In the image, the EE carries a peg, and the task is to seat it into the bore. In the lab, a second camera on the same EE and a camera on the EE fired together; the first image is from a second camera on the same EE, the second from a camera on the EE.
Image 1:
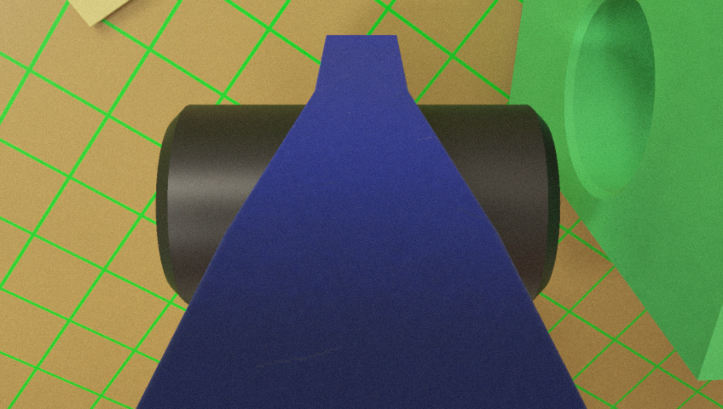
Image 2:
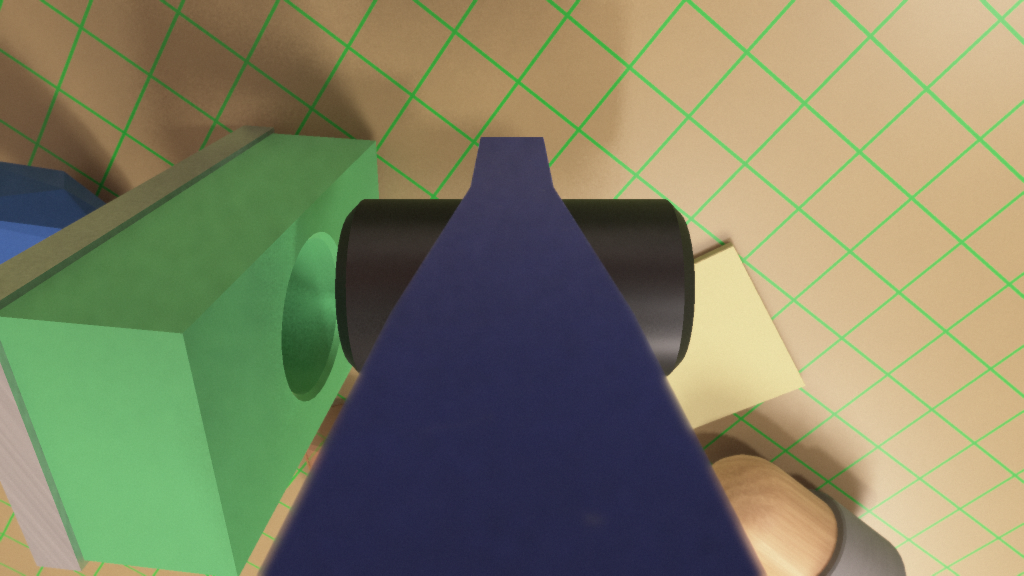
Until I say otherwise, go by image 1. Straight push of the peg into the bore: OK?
No. Tilt the peg's back end 6.2 deg toward the camera, pivoting on its tip. Move the peg 15.8 mm up in the image and 4.5 mm away from the camera. Then push it straight in.
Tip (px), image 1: (537, 204)
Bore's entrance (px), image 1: (603, 94)
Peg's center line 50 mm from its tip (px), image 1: (183, 204)
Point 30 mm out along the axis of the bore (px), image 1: (402, 93)
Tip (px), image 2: (355, 288)
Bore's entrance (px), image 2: (316, 316)
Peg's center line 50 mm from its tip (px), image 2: (670, 288)
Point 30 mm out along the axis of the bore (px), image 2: (479, 330)
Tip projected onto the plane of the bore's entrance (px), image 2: (285, 282)
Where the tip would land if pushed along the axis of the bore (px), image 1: (614, 203)
